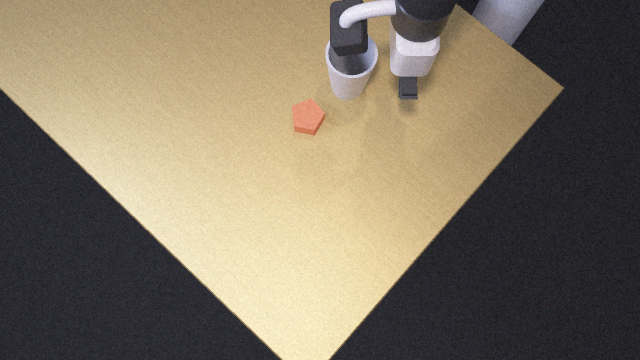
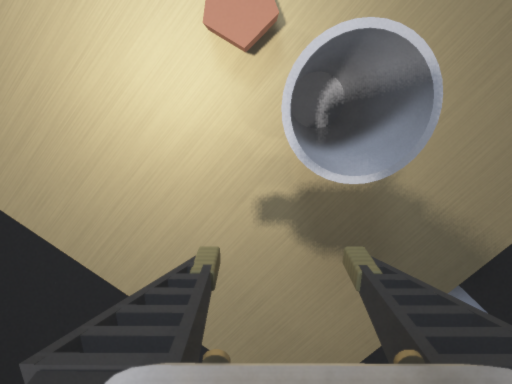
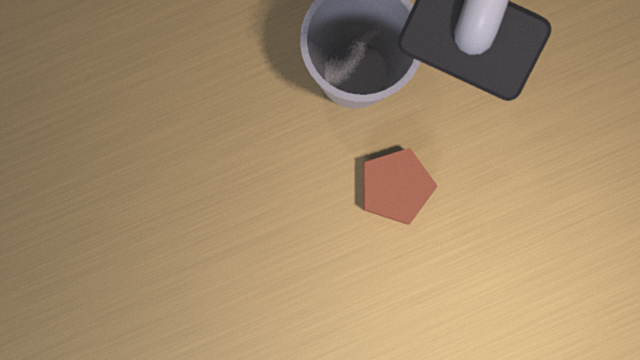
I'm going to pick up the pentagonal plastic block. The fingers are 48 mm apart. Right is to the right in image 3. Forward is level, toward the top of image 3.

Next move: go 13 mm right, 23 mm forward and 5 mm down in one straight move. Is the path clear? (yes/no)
yes
